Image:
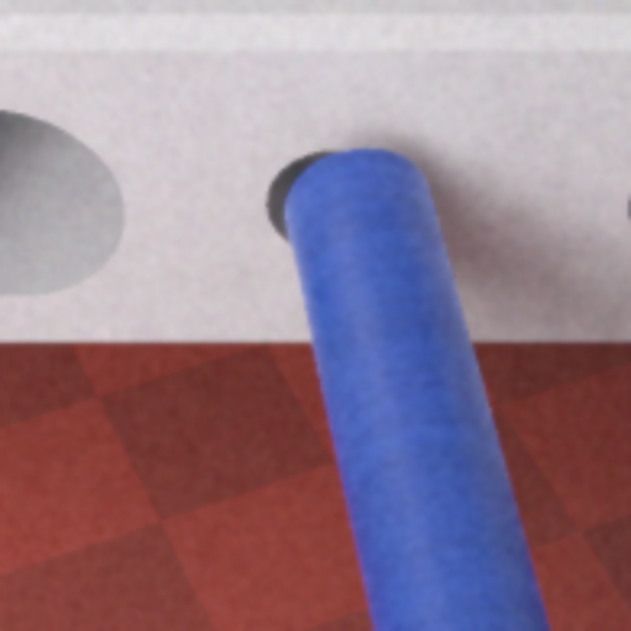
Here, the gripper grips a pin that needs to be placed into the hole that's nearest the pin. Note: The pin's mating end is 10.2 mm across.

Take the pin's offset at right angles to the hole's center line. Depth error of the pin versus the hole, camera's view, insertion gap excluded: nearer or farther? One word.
nearer
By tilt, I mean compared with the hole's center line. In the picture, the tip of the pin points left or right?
left
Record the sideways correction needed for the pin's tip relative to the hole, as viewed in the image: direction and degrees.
Right, 11°
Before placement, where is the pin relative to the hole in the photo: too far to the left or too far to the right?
It's too far to the right.
